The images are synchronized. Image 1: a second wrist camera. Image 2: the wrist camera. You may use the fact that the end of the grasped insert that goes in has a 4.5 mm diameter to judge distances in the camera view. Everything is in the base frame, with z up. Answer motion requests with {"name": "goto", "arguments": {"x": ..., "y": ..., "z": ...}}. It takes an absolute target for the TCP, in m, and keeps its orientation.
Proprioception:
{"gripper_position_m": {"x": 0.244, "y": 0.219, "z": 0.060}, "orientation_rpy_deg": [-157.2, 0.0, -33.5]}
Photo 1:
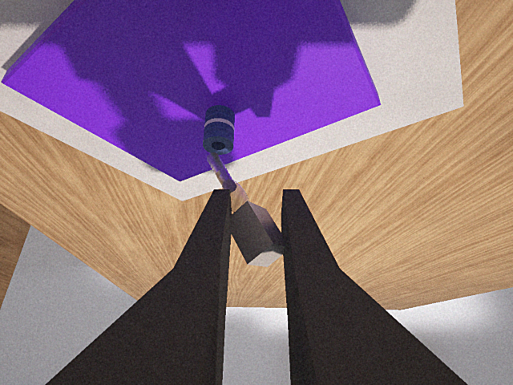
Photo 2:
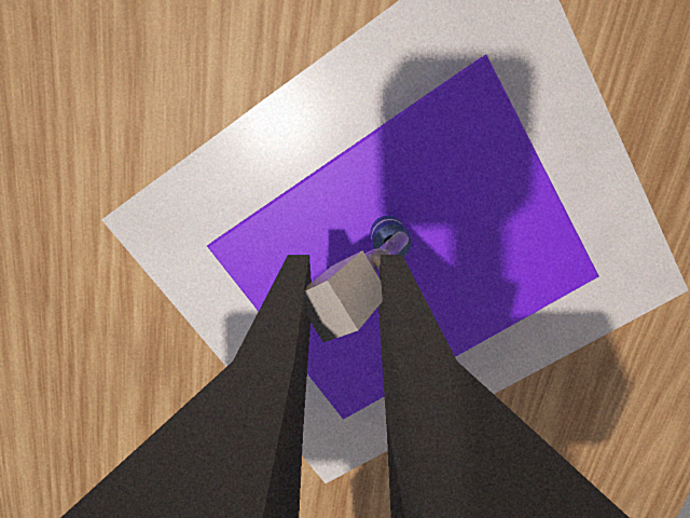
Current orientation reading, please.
[-157.2, 0.0, -33.5]
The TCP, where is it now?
{"x": 0.244, "y": 0.219, "z": 0.060}
